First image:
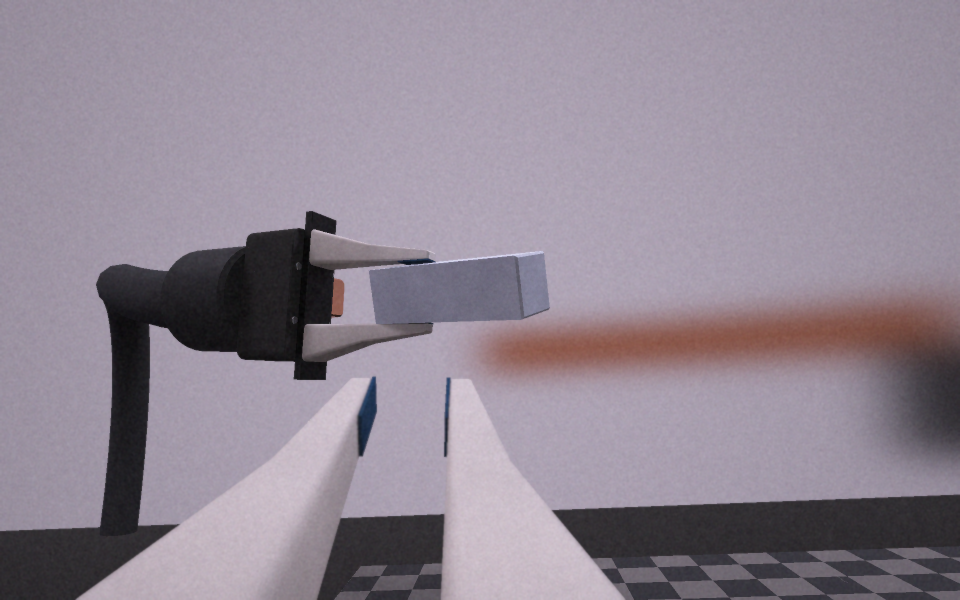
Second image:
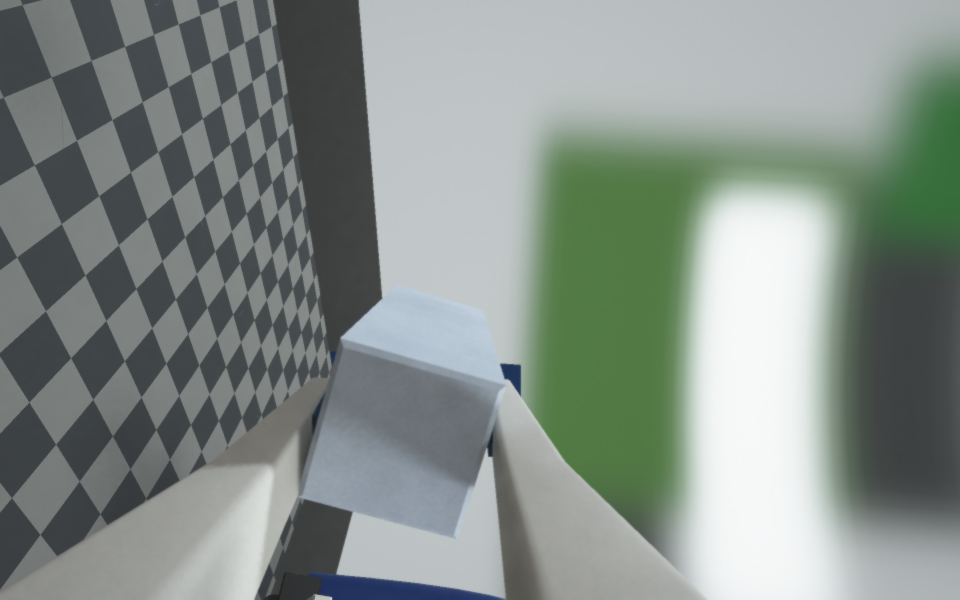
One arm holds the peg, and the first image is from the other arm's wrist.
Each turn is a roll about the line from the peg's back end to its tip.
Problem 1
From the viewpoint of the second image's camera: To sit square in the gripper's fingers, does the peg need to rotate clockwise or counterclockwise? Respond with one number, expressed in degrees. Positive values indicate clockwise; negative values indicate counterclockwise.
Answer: -16
